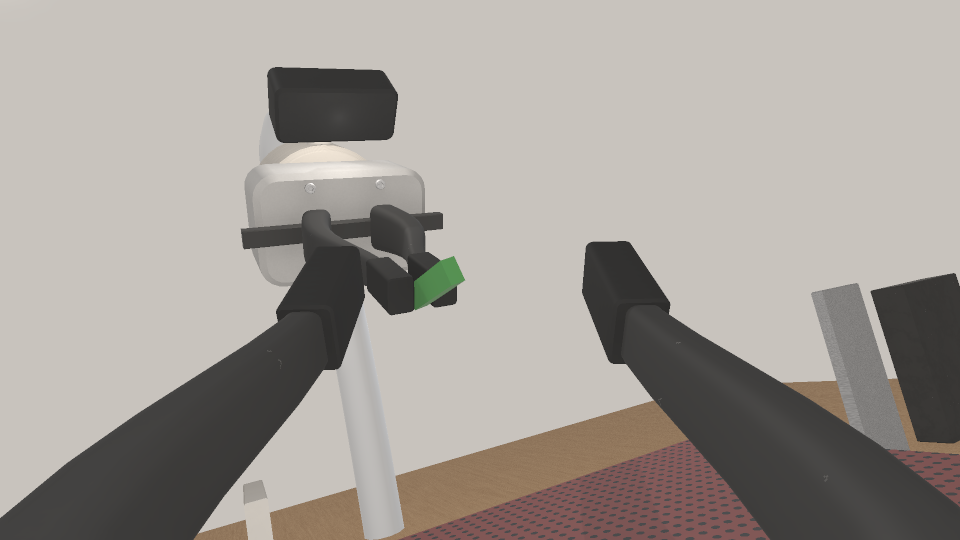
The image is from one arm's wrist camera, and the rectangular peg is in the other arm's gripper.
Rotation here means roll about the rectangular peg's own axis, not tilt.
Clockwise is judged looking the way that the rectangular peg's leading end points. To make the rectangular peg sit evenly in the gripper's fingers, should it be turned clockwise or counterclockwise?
counterclockwise
